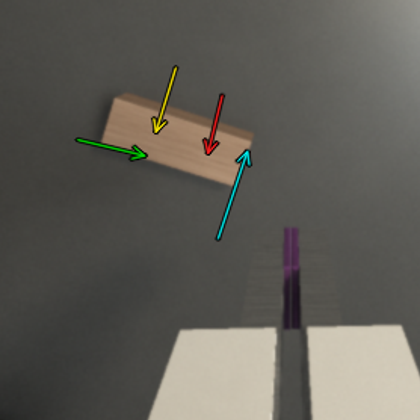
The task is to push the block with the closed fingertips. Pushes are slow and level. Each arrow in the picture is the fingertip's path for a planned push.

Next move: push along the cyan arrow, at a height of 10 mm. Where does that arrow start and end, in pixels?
From (218, 238) to (247, 151)

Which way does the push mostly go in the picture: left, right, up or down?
up

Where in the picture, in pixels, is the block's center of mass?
(180, 138)

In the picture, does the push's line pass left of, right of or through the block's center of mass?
Right of it

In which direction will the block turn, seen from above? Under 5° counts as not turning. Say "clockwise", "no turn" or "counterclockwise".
counterclockwise
